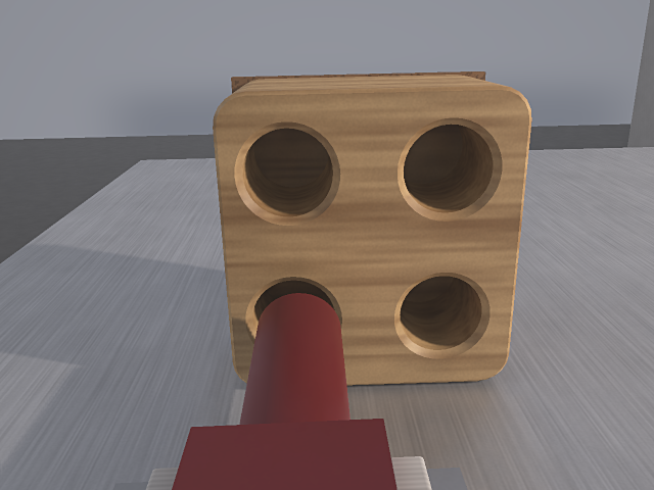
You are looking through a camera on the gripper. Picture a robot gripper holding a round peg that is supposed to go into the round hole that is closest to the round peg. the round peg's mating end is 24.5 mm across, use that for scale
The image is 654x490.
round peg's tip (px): [299, 331]
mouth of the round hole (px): [294, 321]
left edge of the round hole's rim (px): [252, 319]
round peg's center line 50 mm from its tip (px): [294, 443]
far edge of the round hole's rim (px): [292, 357]
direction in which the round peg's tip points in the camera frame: [-0.03, -0.34, 0.94]
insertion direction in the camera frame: [-0.03, -0.34, 0.94]
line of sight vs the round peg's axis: 28°
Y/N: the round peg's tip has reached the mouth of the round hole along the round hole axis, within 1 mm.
no
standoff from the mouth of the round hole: 7.5 mm
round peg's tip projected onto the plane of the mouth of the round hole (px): [299, 319]
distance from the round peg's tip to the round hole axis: 1.8 mm
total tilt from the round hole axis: 0°
